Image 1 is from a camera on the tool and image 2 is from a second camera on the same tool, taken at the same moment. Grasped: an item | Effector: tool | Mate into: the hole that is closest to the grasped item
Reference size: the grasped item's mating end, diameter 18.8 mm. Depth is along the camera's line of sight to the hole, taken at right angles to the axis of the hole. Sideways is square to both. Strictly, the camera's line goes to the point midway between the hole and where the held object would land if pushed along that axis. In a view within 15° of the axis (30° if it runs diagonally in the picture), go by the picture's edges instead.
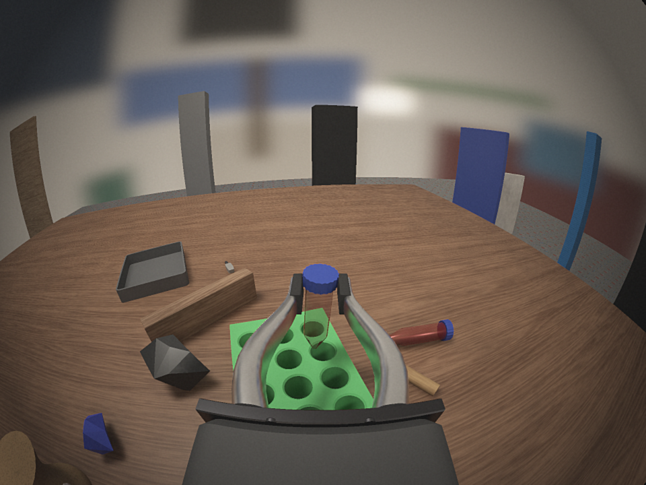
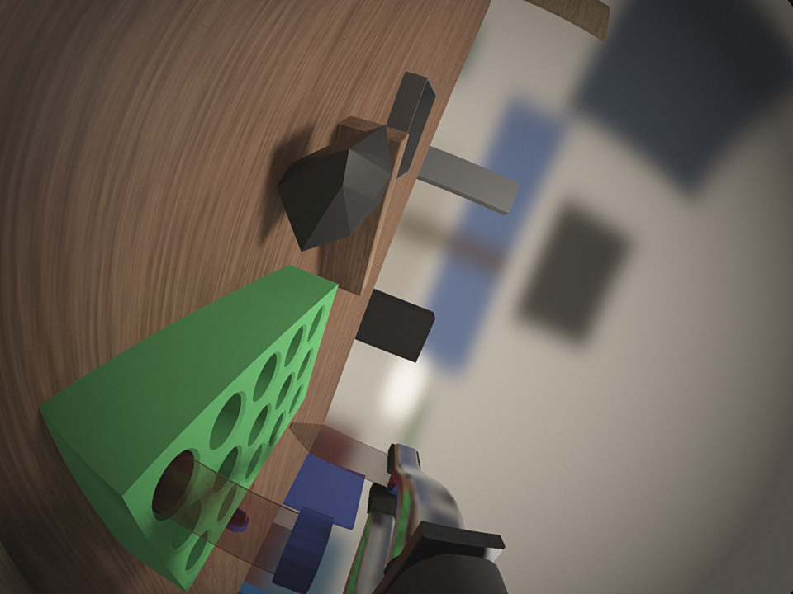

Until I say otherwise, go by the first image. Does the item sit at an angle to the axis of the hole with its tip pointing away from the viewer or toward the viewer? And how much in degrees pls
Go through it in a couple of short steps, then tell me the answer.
If it were straight, the item would be seen about 41° from end-on
It's seen about 40° from end-on
Its back end leans 41 - 40 = 1° toward the viewer, so its tip points away from the viewer
Answer: 1° away
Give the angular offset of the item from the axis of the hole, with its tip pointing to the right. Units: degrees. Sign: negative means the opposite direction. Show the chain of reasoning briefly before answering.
Tip at [314, 346]
50 mm back along its center line: [318, 300]
If it were straight, that would be at [313, 299]
The difference has a component of 5.1 px to the right
At about 1.44 px/mm, that's 5.1 / 1.44 = 3.5 mm
Its back end leans asin(3.5 / 50) = 4° that way, so its tip points to the left
Answer: -4
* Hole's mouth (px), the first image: [322, 350]
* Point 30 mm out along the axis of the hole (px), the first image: [323, 325]
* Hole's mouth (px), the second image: [277, 428]
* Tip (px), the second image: [290, 425]
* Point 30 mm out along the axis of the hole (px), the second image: [325, 449]
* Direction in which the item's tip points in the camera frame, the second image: [-0.90, -0.43, 0.02]
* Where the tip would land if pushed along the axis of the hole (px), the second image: [279, 420]
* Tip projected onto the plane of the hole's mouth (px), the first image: [314, 352]
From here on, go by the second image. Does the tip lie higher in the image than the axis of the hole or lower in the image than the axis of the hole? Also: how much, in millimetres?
4.9 mm higher
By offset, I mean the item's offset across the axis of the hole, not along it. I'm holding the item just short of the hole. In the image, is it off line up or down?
up
